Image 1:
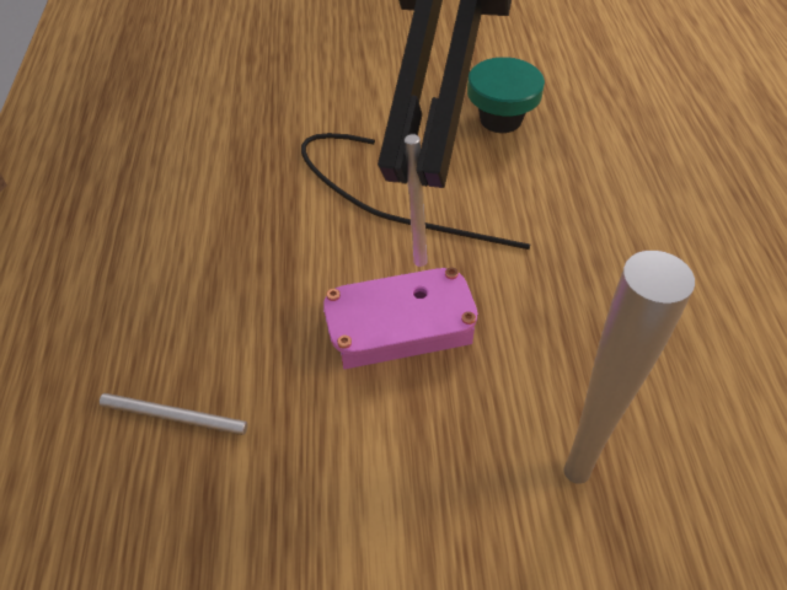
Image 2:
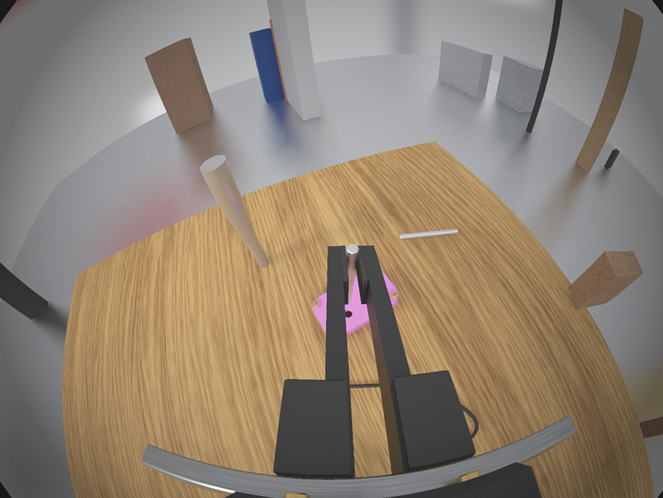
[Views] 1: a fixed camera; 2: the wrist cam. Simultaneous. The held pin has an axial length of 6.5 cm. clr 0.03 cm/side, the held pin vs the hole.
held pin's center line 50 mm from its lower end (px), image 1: (414,171)
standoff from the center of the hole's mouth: 22 mm
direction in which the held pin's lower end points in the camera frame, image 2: [0.00, 0.55, 0.83]
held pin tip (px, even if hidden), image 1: (420,262)
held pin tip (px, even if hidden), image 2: (347,300)
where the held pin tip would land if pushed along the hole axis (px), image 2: (348,312)
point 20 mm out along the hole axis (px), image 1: (421,263)
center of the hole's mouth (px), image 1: (420,292)
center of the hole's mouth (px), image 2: (348,313)
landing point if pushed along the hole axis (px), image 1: (419,293)
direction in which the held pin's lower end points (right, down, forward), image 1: [0.08, 0.68, 0.73]
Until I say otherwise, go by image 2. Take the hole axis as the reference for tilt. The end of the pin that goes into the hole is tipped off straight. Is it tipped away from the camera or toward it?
away
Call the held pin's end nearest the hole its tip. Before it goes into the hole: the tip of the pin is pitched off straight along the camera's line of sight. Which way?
Away from the lens
